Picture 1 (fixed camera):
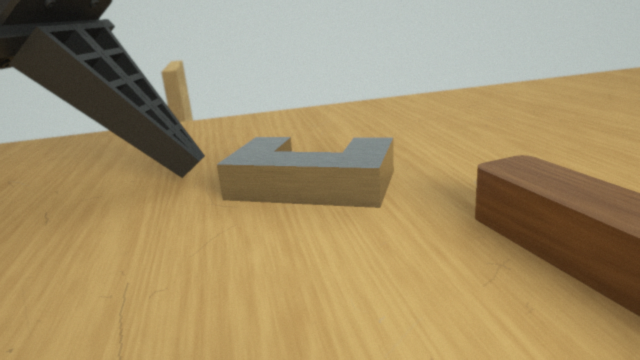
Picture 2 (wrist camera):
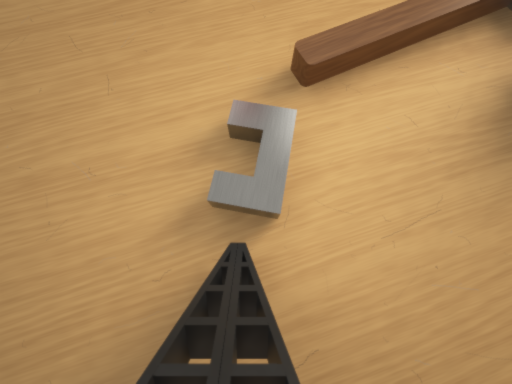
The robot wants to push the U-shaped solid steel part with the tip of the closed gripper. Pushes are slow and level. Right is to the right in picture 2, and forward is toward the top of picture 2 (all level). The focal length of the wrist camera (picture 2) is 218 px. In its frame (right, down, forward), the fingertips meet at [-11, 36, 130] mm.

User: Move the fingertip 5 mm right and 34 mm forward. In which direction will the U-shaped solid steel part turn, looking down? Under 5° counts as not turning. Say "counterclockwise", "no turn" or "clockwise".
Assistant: no turn

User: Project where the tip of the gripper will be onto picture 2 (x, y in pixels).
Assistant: [247, 197]
